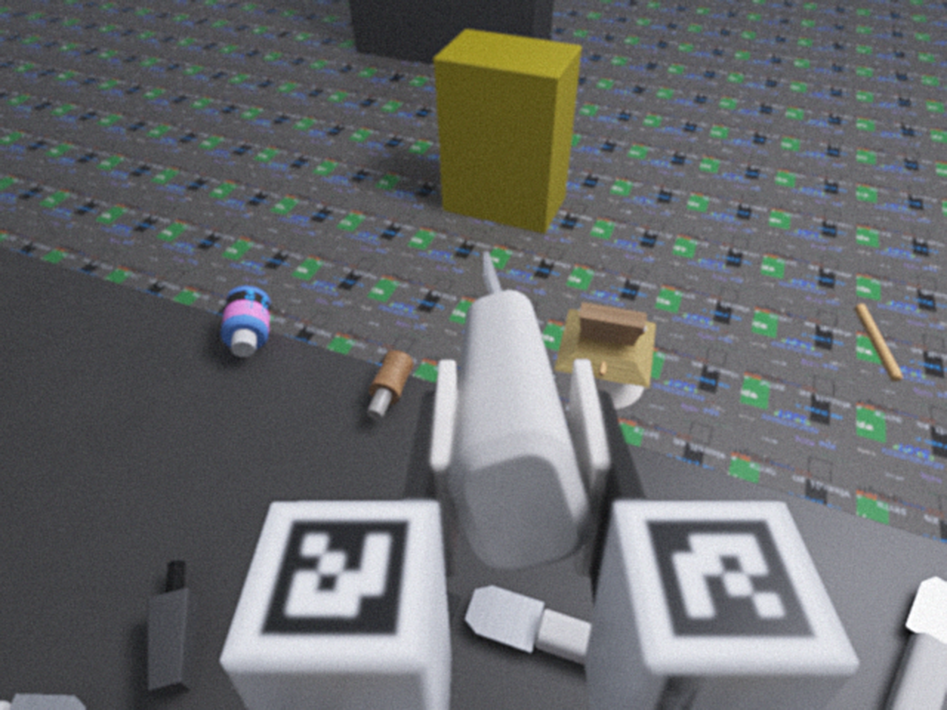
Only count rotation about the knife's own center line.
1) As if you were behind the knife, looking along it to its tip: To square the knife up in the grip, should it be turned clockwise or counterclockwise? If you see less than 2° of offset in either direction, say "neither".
Clockwise
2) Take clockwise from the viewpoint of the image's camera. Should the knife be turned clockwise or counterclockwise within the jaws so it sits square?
Clockwise
